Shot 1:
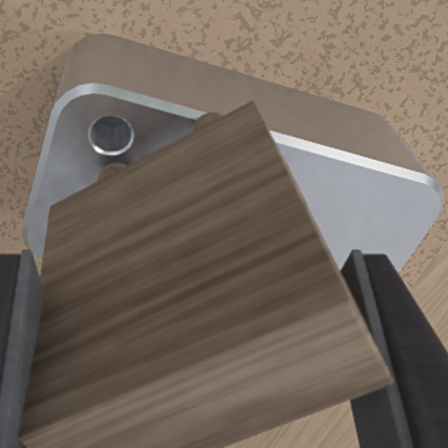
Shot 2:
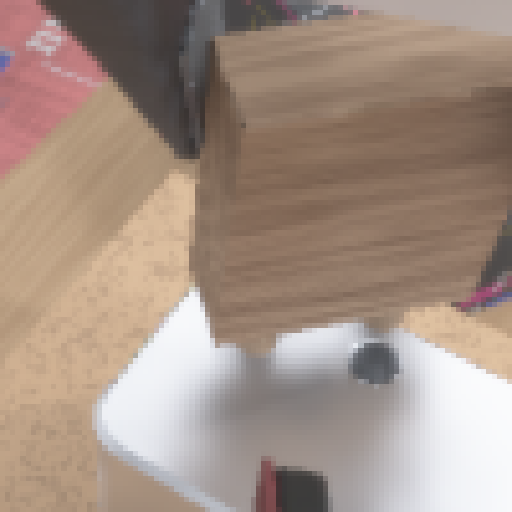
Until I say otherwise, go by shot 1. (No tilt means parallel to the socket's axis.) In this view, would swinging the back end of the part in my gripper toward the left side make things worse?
No
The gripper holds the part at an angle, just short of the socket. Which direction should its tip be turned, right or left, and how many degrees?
Right, 2.2 degrees
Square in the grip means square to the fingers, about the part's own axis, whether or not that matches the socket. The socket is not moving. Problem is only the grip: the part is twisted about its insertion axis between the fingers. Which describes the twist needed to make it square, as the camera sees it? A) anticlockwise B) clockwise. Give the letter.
B
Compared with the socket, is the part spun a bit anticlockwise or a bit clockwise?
anticlockwise
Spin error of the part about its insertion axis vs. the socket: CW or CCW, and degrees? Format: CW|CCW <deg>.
CCW 47.6
